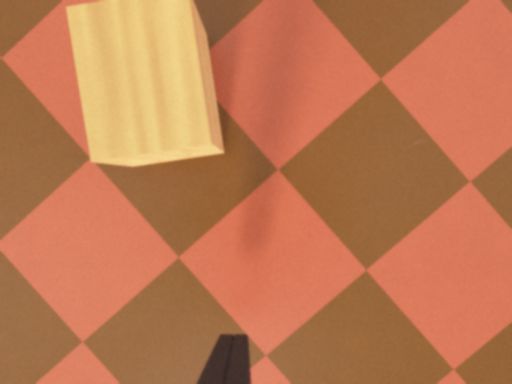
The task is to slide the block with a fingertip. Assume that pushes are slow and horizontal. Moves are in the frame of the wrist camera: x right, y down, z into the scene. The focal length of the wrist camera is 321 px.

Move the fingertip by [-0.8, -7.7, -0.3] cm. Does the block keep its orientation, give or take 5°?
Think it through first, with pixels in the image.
The push goes from [234, 345] to [208, 116].
In the image, it goes mostly up.
The center of mass is at [156, 90].
The push's line passes right of the center of mass.
Pushing up, right of the center of mass, turns it counterclockwise.
Answer: No
